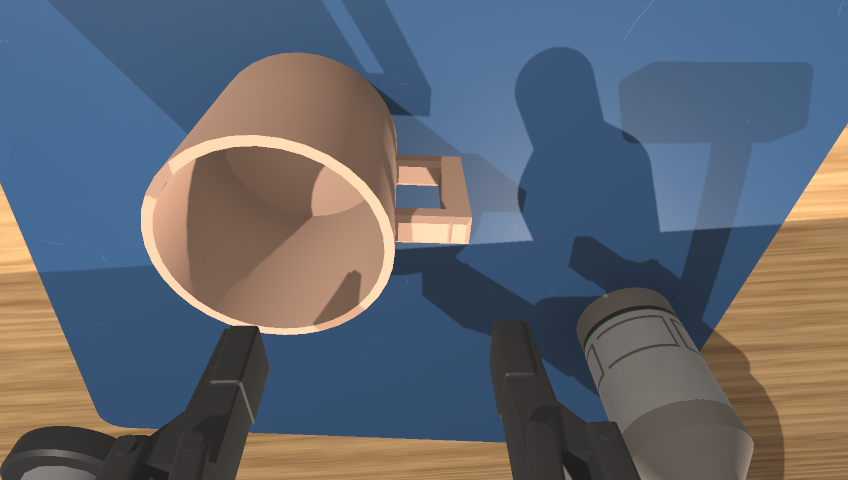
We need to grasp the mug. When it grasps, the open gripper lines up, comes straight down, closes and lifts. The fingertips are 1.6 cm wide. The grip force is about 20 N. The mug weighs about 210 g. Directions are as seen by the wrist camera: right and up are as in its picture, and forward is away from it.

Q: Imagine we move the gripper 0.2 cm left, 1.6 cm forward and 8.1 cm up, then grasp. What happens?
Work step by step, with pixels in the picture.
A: Open fingertips: (274, 92) and (479, 90)
Their height above the table: 5.3 cm
Way in: a finger hits the mug at (229, 135).
Answer: A finger hits the mug on the way in.
